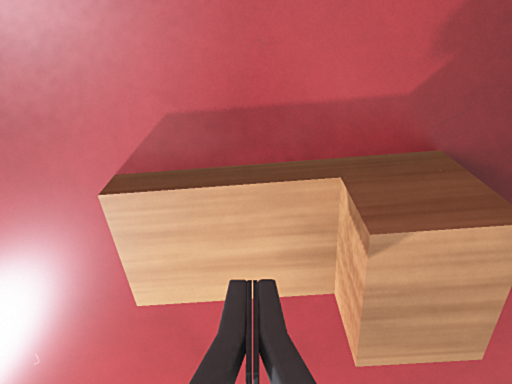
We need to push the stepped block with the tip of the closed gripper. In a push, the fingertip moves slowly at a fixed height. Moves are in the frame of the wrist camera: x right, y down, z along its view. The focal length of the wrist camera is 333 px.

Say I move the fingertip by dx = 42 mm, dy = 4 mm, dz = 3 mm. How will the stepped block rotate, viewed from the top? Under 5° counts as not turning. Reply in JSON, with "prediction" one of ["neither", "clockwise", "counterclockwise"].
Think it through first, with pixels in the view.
The push goes from (252, 291) to (384, 302).
In the view, it goes mostly right.
The center of mass is at (326, 245). Projected to the push's height, it's at (342, 297).
The push's line passes through the center of mass.
Pushing right, through the center of mass, slides it with almost no turn.
Answer: {"prediction": "neither"}

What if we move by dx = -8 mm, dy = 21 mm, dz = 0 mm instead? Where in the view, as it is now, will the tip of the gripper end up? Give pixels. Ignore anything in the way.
(228, 358)
